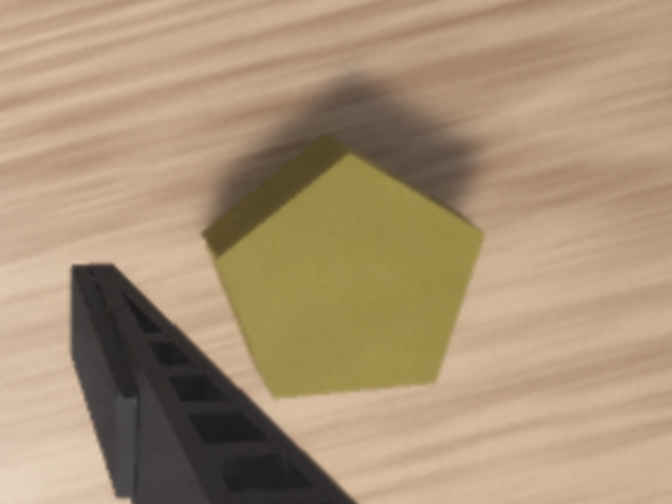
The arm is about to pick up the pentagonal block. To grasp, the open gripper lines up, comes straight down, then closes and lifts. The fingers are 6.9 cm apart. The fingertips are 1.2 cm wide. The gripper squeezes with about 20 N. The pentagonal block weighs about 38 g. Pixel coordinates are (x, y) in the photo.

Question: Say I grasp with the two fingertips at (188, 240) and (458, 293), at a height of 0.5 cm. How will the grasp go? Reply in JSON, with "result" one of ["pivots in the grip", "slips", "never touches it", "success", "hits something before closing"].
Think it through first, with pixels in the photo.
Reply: Way in: clear.
The fingers overlap it by 1.1 cm from their tips.
Width at the pads: 5.9 cm
Once gripped, the pads press on it head-on.
Weight: about 38 g
Center of mass: (340, 273), 0.3 cm horizontally from the middle of where it's gripped
The pads can hold that.
Answer: {"result": "success"}
